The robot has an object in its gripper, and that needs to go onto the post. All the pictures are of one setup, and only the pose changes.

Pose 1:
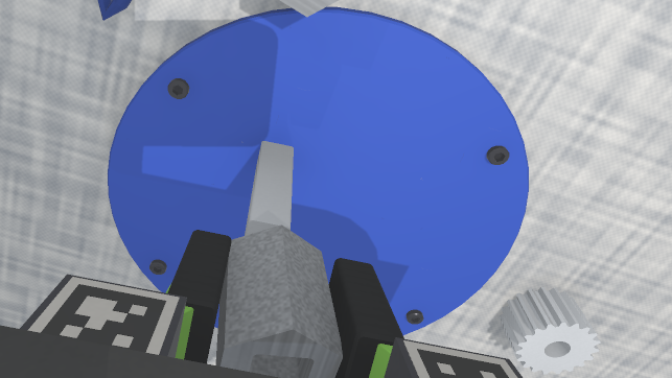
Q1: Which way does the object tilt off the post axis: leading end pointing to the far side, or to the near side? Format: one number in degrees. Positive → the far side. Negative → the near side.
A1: 1
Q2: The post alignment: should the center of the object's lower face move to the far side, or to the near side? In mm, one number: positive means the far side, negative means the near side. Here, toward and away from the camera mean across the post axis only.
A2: 0
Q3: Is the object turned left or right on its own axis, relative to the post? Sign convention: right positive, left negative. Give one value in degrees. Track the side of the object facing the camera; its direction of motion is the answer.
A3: 0
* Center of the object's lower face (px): (270, 265)
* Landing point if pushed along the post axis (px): (272, 241)
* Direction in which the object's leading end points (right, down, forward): [-0.06, -0.44, 0.90]

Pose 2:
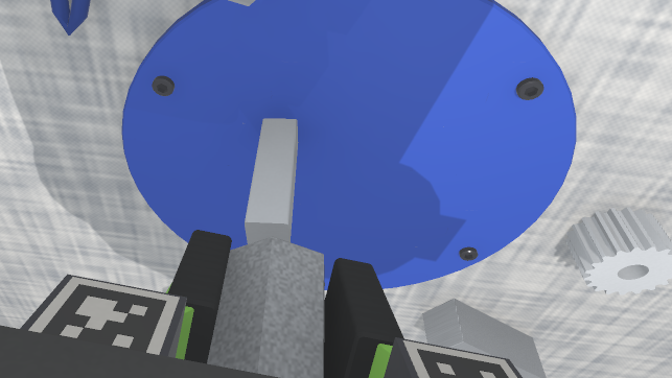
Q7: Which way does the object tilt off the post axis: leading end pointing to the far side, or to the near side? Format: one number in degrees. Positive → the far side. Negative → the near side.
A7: -2
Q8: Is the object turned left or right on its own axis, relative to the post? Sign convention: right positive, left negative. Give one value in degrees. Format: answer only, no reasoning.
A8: -2
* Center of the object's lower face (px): (277, 266)
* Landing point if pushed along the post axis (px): (280, 237)
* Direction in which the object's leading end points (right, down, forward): [0.09, -0.66, 0.74]

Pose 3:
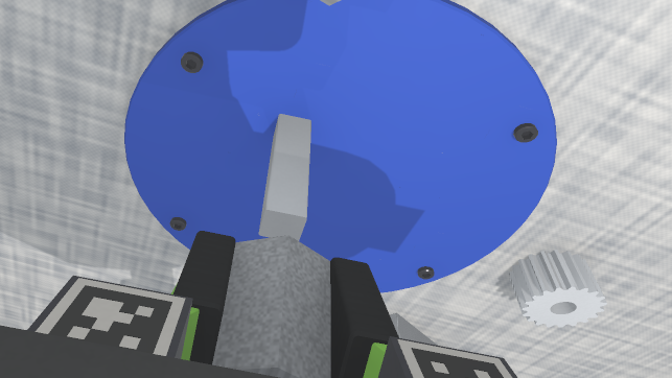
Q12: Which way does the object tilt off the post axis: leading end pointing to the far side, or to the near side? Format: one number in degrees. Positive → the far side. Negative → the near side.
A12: 0
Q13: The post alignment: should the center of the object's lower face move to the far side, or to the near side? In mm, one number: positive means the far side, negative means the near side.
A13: 0
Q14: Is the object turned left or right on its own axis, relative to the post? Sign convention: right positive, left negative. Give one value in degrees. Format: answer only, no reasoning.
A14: 0
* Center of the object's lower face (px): (278, 266)
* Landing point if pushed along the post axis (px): (282, 226)
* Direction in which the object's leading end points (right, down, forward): [0.10, -0.61, 0.79]

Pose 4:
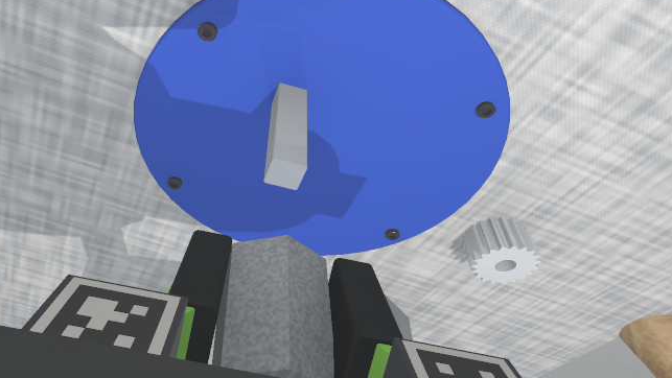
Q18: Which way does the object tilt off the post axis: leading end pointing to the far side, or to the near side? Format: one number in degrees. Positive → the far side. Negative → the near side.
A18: -1
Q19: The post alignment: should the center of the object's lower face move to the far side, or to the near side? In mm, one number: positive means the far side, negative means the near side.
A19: 4
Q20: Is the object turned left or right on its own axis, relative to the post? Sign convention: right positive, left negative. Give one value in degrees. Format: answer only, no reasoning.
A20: -1
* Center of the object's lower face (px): (272, 265)
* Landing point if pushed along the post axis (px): (279, 164)
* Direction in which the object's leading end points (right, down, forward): [0.01, -0.63, 0.78]
